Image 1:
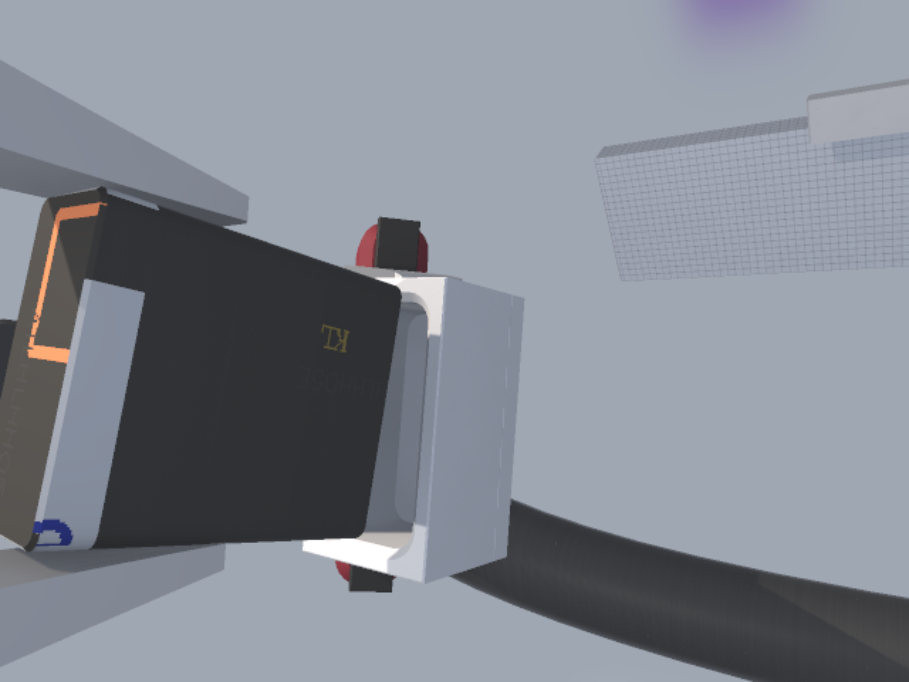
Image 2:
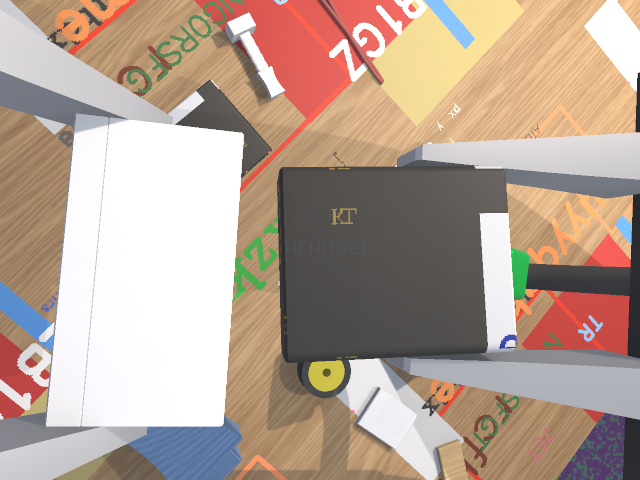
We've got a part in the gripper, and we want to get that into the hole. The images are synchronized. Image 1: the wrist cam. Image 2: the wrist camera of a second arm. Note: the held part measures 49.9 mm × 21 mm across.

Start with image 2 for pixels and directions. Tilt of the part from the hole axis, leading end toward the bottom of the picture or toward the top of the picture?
down
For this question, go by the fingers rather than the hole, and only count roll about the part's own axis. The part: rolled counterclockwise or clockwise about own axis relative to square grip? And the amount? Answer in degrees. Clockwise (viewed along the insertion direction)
clockwise, 3°
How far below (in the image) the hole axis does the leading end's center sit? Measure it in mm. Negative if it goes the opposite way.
-3.7
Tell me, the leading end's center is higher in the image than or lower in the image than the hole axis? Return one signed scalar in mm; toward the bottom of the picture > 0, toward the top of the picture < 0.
-3.7
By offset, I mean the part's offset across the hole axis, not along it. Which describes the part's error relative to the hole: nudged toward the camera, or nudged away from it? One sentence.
It's nudged away from the camera.
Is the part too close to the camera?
No.
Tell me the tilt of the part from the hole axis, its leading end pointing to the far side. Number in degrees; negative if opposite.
6
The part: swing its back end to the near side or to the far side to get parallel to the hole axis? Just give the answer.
far side
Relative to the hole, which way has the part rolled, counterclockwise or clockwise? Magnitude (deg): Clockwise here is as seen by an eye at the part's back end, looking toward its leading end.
clockwise, 2°
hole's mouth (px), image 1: (370, 421)
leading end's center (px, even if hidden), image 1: (349, 405)
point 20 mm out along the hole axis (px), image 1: (305, 421)
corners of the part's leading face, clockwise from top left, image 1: (337, 288), (403, 289), (363, 536), (298, 516)
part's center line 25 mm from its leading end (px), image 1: (247, 390)
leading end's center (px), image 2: (280, 265)
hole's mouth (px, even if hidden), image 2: (230, 276)
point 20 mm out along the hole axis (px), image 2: (307, 280)
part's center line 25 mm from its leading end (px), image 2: (371, 262)
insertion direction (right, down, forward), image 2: [-0.97, -0.07, -0.21]
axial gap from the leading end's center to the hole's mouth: 13.4 mm
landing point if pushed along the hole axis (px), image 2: (230, 261)
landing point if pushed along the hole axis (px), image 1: (390, 406)
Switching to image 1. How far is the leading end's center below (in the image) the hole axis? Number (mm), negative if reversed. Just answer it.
-3.2
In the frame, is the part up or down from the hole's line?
It's up from the line in the frame.
